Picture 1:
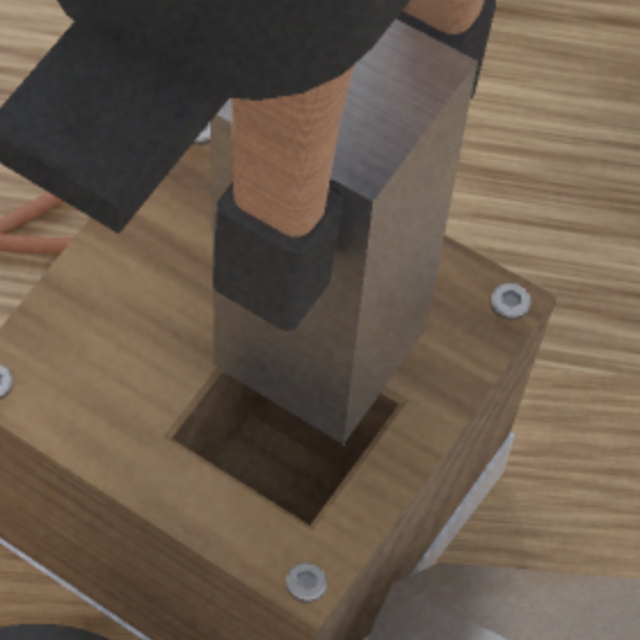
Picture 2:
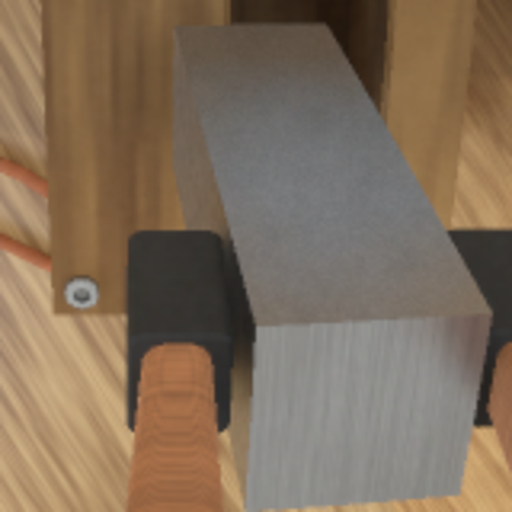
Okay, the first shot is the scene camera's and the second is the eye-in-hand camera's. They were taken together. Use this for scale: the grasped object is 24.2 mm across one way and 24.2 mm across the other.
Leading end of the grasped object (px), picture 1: (319, 347)
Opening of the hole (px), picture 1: (285, 418)
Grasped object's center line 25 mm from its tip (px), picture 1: (325, 281)
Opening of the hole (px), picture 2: (307, 72)
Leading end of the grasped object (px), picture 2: (248, 95)
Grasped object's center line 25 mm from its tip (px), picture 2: (273, 164)
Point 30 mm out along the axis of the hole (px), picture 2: (332, 150)
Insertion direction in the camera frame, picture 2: [0.00, -0.44, 0.90]
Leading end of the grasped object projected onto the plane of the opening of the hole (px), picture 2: (244, 76)
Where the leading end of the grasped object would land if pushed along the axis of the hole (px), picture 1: (316, 368)

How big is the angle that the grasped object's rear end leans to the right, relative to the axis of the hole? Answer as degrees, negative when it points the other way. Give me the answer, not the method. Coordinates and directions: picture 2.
4
